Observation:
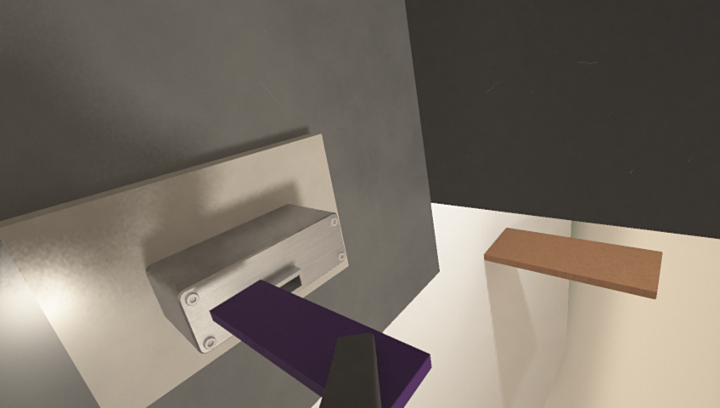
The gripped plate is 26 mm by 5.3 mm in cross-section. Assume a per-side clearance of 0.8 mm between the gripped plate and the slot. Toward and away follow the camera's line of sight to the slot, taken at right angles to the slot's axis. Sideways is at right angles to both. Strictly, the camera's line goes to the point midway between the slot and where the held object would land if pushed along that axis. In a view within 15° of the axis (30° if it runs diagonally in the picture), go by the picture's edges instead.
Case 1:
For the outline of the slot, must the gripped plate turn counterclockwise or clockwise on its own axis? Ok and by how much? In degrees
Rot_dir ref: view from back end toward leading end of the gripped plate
0.0°
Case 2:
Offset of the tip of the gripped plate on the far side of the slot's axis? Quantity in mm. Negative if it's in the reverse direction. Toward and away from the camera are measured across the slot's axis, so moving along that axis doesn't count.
-29
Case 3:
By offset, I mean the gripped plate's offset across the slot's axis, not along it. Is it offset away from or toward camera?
Toward
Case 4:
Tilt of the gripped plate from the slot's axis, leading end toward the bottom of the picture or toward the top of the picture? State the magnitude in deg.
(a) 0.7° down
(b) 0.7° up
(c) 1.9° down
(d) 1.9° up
c
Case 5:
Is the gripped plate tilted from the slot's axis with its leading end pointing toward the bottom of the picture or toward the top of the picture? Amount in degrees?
1.9° down
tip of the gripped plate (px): (237, 298)
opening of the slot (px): (280, 293)
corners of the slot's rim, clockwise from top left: (257, 301), (299, 275), (302, 285), (260, 312)
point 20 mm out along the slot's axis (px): (303, 304)
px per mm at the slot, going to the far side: 1.4
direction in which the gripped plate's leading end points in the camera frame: [-0.75, -0.10, 0.65]
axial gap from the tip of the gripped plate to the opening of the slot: 11 mm
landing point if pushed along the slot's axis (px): (226, 291)
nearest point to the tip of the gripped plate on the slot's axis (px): (292, 299)
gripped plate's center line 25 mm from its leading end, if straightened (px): (267, 317)
